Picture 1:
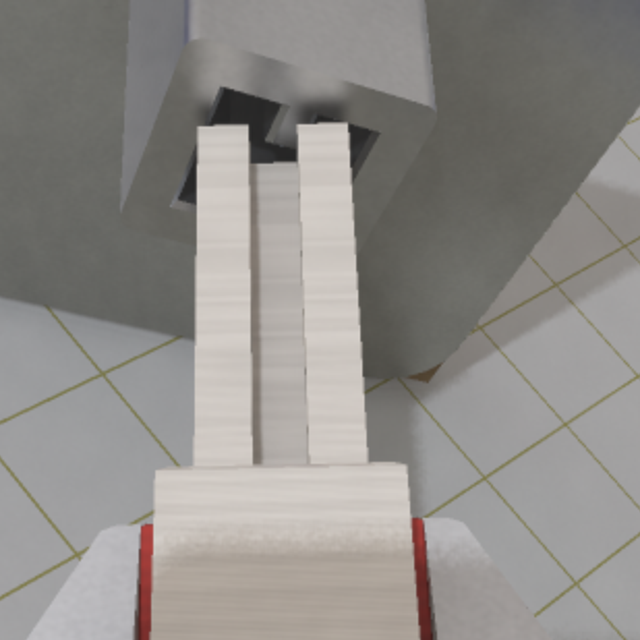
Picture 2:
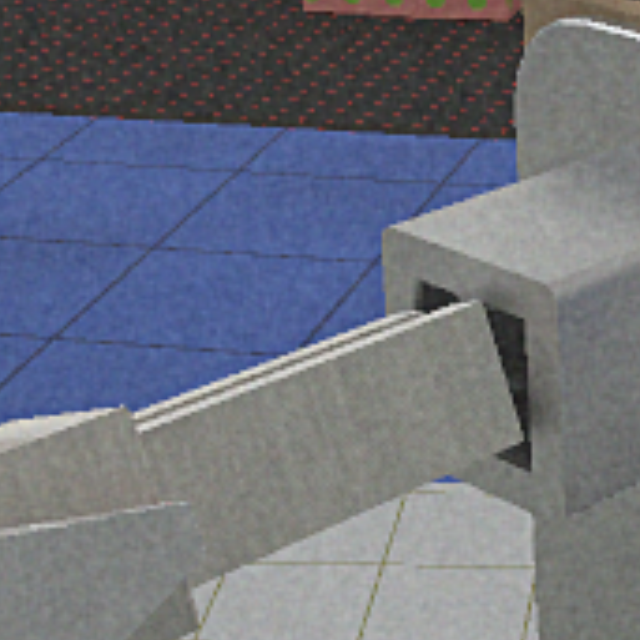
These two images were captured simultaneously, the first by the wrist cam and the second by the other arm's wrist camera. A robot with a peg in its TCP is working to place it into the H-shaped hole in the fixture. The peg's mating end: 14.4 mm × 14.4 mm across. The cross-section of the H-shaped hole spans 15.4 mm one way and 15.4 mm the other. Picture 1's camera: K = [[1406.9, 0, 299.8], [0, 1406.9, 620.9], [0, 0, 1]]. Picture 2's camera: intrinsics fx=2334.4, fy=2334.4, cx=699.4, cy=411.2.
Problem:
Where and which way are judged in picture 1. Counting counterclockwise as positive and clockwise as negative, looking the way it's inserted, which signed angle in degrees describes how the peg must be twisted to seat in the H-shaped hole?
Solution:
-21°
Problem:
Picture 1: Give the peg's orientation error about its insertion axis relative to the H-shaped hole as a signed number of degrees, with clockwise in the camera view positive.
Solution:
-21°
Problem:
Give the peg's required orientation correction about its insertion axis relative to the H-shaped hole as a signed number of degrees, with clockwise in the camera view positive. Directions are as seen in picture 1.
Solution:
21°
